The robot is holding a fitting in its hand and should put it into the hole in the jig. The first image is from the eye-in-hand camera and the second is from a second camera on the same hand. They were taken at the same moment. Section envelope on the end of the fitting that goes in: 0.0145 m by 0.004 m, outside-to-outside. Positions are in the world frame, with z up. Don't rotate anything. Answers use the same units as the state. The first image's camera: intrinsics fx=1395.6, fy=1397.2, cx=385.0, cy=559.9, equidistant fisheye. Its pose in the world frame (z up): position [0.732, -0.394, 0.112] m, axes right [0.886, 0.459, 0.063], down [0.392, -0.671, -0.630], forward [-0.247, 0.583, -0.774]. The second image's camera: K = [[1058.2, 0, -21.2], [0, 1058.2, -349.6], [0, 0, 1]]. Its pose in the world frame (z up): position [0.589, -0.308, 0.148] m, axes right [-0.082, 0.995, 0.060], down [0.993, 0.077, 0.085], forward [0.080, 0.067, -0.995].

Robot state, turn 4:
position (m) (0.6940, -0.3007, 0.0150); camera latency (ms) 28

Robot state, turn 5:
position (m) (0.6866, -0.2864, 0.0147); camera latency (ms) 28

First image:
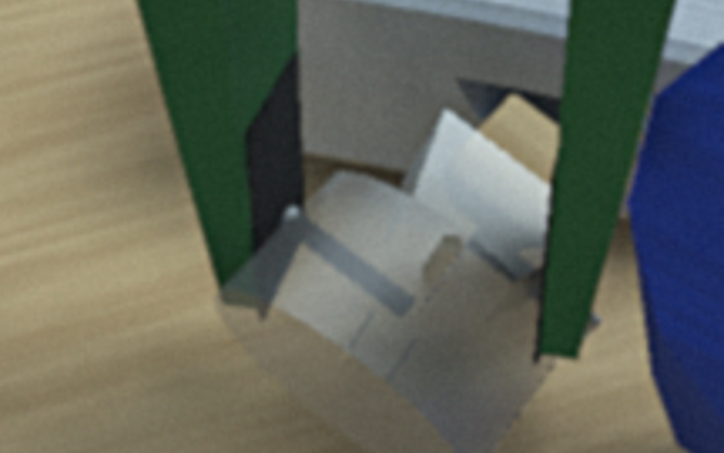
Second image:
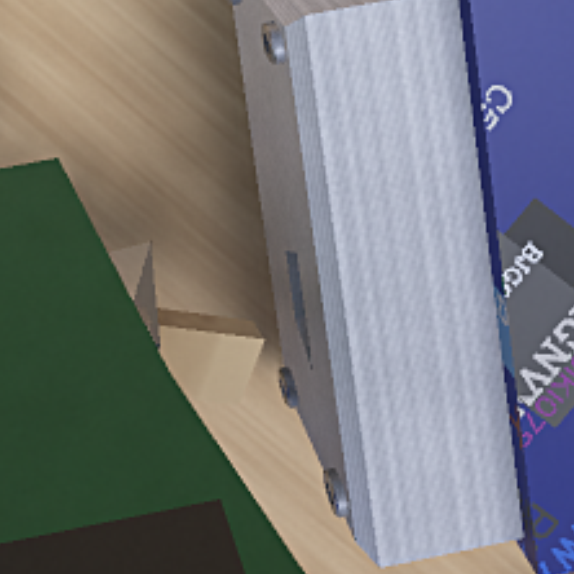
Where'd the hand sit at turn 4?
(0.6940, -0.3007, 0.0150)
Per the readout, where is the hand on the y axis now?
-0.2864 m
